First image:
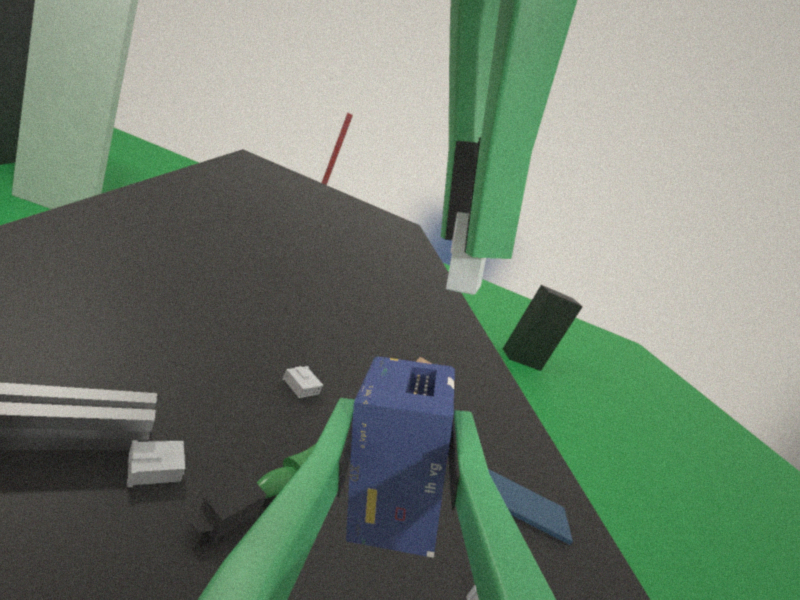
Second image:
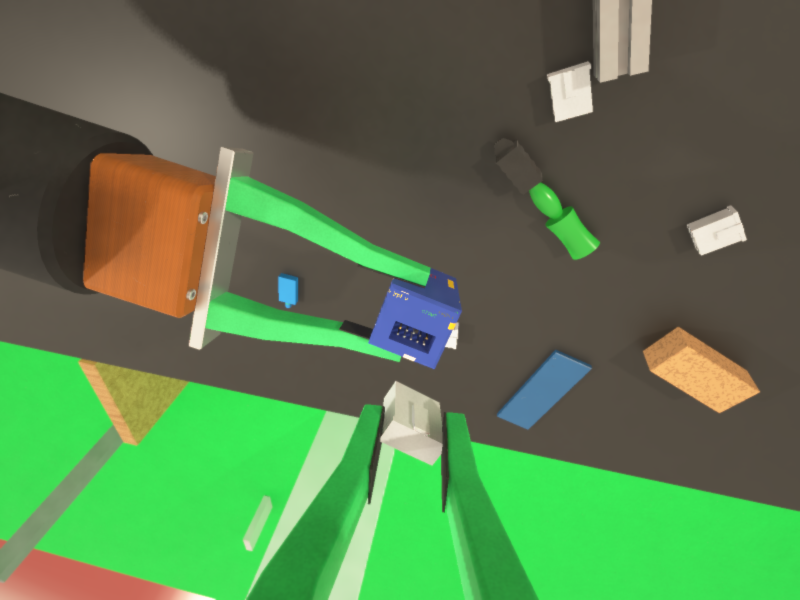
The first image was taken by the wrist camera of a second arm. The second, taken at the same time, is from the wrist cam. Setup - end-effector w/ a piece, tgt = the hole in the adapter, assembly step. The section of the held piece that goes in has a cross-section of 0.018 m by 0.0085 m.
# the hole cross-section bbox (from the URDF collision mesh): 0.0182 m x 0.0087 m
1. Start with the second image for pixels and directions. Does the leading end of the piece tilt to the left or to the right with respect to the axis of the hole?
left

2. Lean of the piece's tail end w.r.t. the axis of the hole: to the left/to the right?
right

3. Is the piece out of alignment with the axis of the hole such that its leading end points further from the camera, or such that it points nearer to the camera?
nearer

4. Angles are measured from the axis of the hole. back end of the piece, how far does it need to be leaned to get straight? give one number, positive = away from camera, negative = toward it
-4°

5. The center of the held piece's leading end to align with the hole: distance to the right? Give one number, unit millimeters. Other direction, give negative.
-3

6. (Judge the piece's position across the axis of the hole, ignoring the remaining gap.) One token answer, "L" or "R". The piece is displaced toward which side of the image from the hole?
R

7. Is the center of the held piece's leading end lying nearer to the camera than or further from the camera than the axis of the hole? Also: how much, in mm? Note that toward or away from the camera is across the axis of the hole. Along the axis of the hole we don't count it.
further, 11 mm

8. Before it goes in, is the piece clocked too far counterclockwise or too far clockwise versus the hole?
clockwise

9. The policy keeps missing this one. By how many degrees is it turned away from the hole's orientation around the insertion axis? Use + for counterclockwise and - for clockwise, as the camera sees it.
-9°

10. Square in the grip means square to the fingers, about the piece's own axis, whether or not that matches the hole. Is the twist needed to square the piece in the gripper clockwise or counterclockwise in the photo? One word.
counterclockwise

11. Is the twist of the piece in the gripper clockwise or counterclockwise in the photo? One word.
clockwise
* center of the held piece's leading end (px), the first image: [464, 287]
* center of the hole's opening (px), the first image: [422, 380]
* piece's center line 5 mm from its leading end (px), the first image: [467, 272]
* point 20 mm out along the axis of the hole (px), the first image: [428, 322]
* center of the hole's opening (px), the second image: [412, 337]
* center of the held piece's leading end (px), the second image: [411, 400]
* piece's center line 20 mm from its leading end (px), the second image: [412, 438]
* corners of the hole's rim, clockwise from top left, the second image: [395, 320], [436, 336], [428, 354], [388, 338]
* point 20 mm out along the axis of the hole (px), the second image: [409, 358]
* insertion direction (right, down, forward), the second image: [0.08, -0.31, 0.95]
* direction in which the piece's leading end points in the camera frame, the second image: [0.01, -0.38, 0.92]
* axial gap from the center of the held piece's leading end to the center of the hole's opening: 31 mm
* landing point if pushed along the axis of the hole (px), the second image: [415, 361]
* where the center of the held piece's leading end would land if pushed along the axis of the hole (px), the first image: [452, 376]

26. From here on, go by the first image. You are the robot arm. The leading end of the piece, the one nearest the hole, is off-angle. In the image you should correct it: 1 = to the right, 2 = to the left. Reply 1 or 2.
1

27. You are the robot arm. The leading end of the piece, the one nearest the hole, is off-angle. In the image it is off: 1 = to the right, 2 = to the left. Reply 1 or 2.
2
